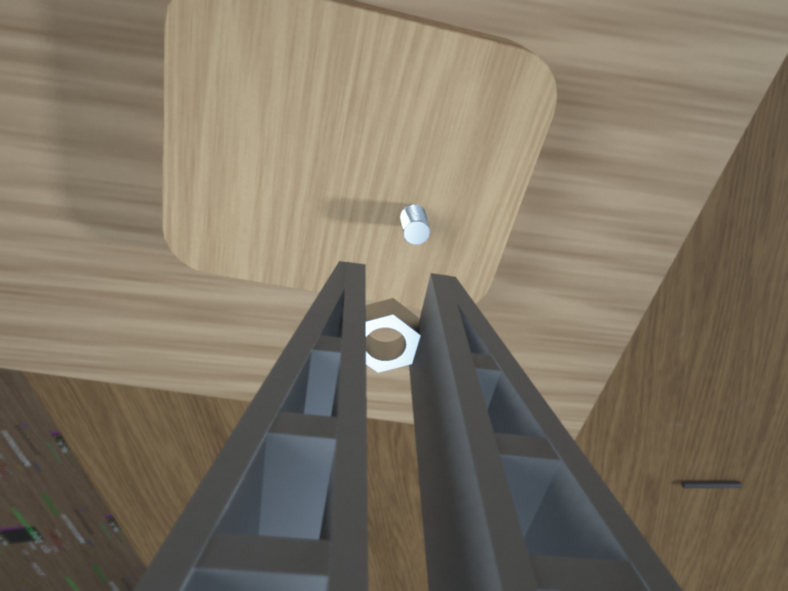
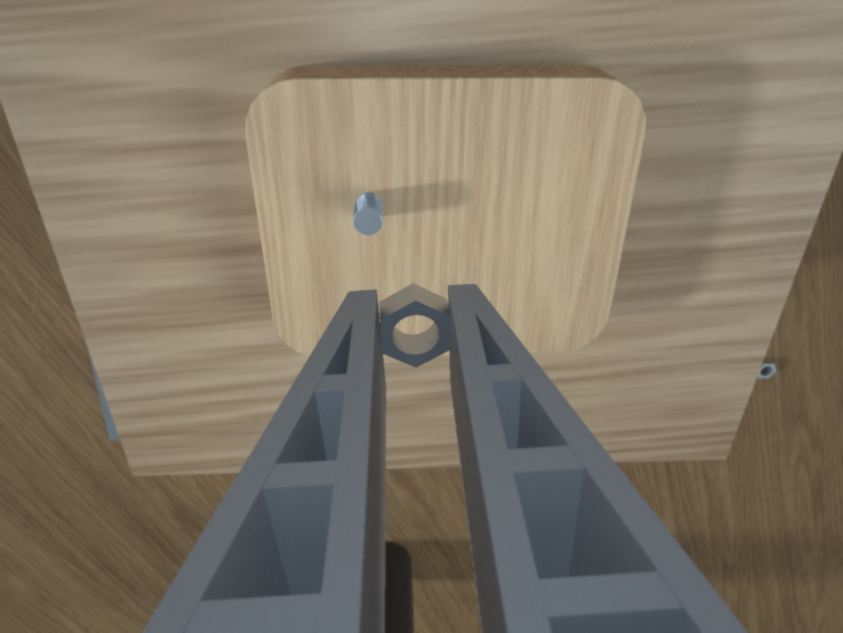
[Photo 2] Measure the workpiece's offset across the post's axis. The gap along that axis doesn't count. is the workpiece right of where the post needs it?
yes
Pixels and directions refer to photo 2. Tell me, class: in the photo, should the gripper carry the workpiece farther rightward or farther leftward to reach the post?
It should carry it farther leftward.
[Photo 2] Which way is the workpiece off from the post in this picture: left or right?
right
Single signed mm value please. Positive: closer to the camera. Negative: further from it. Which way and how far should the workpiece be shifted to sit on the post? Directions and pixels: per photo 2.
-1.0
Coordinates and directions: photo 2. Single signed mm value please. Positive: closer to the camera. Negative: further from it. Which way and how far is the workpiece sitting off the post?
1.0
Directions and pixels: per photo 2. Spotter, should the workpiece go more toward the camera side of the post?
No
